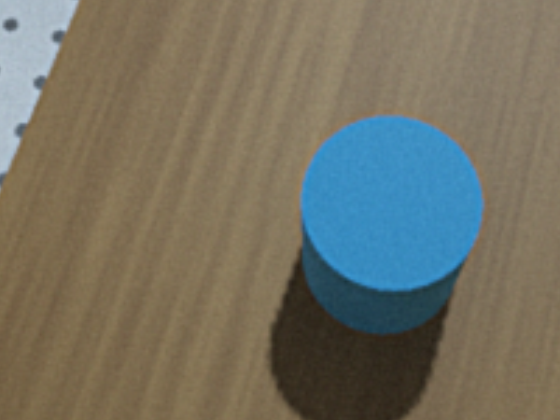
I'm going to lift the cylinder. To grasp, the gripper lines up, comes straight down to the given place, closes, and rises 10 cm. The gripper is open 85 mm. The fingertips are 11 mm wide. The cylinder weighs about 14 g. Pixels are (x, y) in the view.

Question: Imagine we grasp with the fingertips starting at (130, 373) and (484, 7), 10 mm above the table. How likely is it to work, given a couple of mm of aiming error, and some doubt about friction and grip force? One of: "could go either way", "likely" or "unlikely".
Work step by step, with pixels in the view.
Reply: Way in: clear.
The fingers overlap it by 20 mm from their tips.
They meet a corner or a slope.
That's too steep for friction to hold.
Answer: unlikely
